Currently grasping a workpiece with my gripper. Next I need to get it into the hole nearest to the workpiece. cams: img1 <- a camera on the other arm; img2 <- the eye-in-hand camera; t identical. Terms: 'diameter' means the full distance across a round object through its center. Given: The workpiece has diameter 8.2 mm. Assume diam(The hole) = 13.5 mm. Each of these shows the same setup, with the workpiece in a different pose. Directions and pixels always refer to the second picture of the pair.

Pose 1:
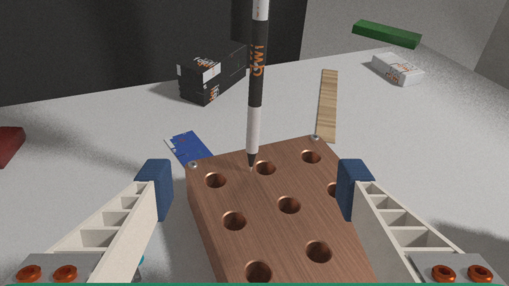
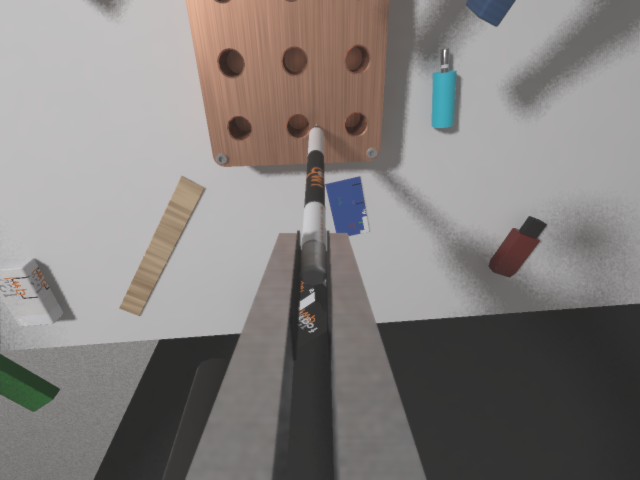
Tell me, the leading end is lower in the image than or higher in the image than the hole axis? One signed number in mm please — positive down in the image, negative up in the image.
-1.1

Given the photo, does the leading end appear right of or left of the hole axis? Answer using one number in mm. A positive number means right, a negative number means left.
11.1

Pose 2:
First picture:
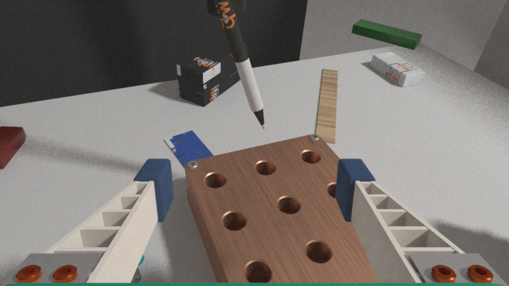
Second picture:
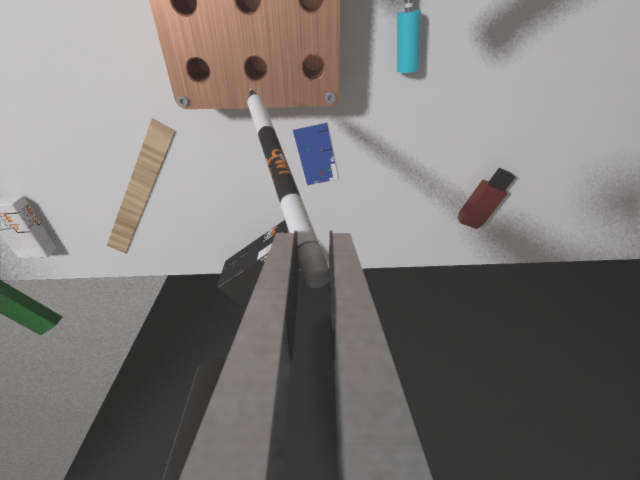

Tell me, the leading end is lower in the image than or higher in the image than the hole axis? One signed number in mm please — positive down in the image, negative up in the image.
4.3

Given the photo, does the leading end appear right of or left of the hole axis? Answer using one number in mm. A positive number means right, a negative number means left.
1.3

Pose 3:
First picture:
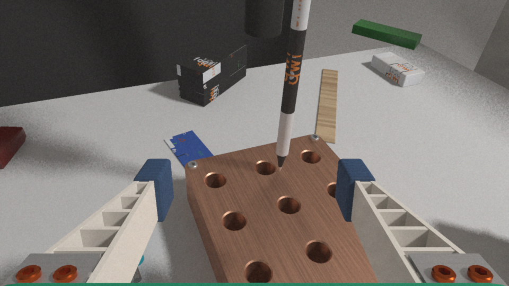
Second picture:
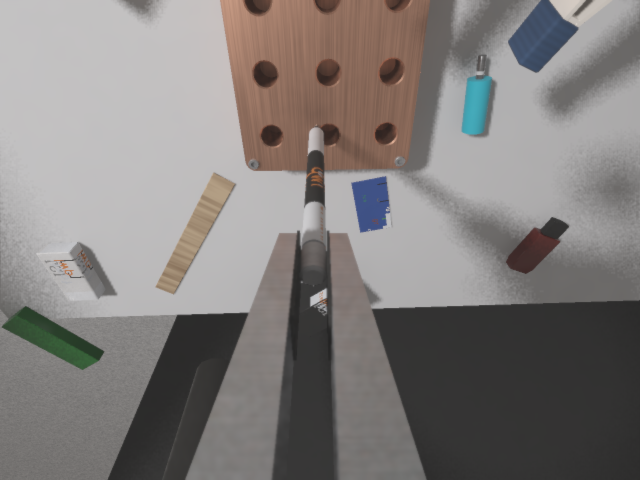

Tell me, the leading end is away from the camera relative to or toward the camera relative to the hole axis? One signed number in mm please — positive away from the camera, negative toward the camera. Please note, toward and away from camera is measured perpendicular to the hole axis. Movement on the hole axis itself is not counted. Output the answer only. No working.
-7.0

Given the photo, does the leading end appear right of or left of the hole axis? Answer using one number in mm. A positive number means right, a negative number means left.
-7.3
